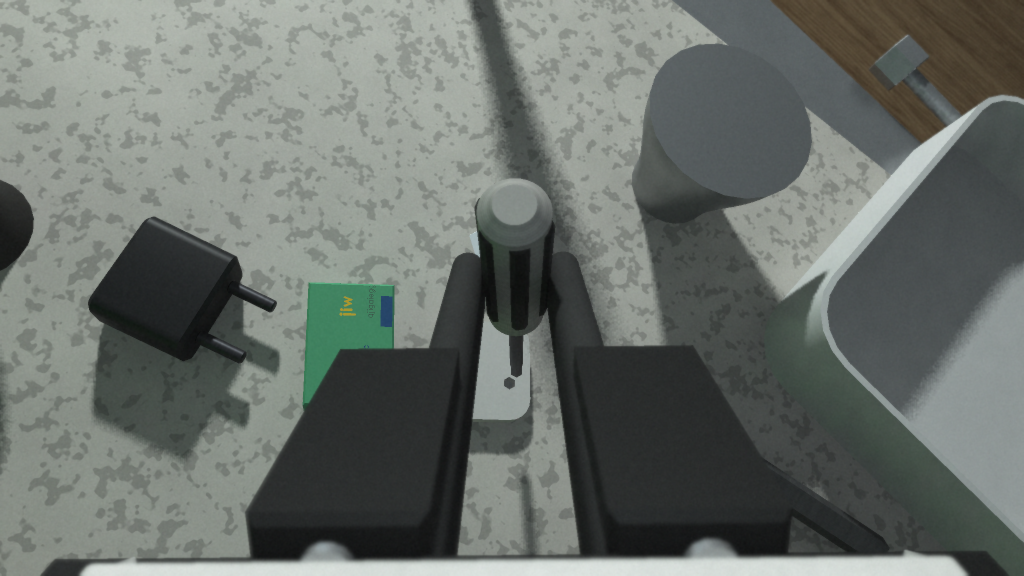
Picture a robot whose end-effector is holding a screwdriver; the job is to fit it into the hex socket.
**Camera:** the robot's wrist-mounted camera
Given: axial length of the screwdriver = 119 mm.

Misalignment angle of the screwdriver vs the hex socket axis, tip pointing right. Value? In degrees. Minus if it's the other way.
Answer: 12.6
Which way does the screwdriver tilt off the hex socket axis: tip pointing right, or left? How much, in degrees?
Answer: 12.6 degrees right
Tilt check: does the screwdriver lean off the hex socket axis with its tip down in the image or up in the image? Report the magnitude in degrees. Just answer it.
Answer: 2.6 degrees down
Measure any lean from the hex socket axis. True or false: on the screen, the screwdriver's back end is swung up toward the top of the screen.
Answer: True
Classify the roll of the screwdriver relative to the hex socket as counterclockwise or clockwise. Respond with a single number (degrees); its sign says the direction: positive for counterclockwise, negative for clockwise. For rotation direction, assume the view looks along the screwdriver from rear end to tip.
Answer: 0.0
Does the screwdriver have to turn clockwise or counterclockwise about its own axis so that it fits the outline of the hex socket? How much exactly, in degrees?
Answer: 0.0 degrees
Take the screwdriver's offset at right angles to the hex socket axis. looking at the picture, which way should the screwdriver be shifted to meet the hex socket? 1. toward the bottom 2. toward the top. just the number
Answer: 1
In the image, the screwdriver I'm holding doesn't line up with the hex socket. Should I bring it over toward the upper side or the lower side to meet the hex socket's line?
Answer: lower
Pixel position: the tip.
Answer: (516, 371)
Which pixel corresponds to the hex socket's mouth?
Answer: (509, 383)
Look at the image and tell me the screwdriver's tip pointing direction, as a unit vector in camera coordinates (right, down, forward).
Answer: [0.01, 0.37, 0.93]
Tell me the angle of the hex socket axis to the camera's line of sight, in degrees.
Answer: 16.7
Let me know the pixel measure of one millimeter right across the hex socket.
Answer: 2.9
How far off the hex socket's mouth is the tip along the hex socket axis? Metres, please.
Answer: 0.0122 m
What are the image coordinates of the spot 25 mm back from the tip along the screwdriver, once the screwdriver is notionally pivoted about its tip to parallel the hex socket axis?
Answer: (534, 353)
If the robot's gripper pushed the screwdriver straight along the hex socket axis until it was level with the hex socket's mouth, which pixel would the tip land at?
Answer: (508, 379)
